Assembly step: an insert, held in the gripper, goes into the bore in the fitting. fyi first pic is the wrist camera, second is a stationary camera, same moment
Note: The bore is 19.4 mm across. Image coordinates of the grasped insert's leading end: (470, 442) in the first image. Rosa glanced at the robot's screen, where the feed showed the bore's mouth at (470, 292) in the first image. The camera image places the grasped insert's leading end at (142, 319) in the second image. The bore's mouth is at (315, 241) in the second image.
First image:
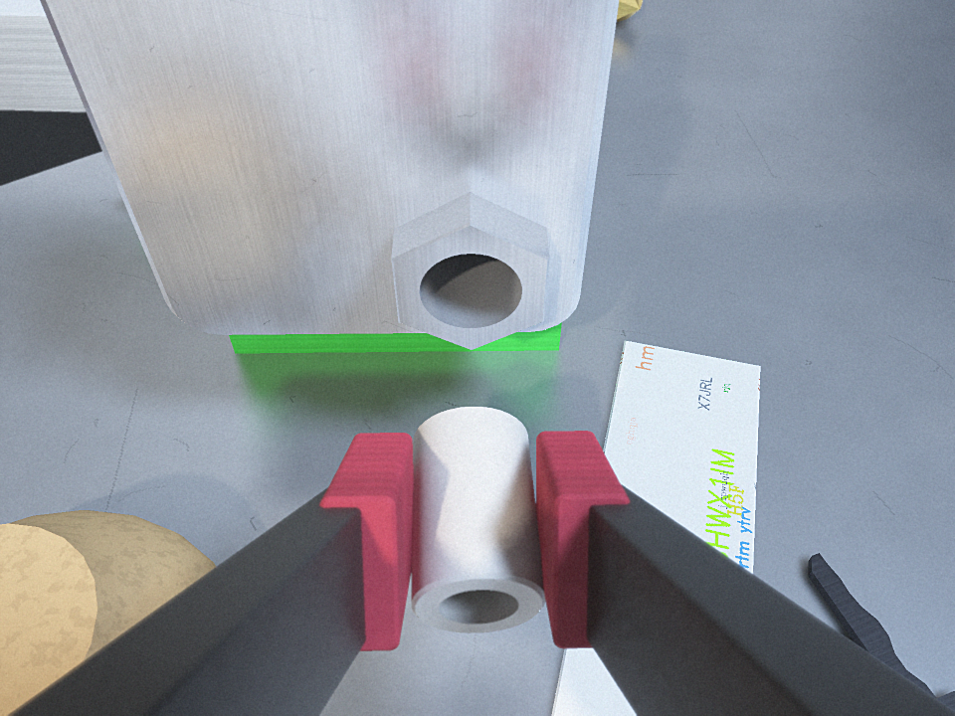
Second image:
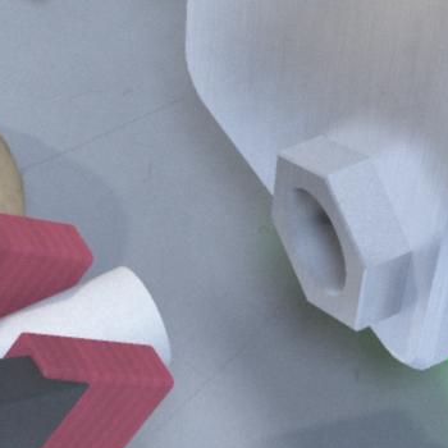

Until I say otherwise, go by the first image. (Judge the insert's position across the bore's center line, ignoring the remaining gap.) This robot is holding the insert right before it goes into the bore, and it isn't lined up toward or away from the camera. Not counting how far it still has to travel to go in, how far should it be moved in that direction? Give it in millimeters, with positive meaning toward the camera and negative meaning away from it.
+2.1 mm
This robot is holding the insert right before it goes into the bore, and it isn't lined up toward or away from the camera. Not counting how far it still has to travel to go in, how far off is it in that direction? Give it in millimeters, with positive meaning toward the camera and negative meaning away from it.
-2.1 mm
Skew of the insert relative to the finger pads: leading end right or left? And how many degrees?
Left, 2°
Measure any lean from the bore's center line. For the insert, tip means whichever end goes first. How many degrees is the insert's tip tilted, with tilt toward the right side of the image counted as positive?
-2°
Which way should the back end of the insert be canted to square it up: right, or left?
It should be canted left.
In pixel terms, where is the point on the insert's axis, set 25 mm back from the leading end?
(477, 586)
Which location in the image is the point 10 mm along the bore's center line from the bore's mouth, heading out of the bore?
(471, 331)
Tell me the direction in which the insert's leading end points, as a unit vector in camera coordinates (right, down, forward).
[-0.05, -0.74, 0.67]
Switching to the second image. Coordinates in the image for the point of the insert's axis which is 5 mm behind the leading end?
(115, 331)
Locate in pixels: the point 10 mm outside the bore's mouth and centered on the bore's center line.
(264, 262)
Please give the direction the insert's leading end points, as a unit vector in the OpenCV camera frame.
[0.87, -0.39, 0.32]
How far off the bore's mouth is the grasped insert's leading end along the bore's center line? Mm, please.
32.9 mm
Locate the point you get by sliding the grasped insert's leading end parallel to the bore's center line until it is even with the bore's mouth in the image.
(313, 249)
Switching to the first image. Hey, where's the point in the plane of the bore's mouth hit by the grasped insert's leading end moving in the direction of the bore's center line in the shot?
(469, 300)
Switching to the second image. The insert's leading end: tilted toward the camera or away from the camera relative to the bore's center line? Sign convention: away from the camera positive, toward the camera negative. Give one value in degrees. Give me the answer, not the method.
1
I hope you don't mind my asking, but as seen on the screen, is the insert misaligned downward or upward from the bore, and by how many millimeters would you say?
Downward, 1.0 mm
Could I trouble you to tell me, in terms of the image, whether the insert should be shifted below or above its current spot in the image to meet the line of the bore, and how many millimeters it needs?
Above, 1.0 mm
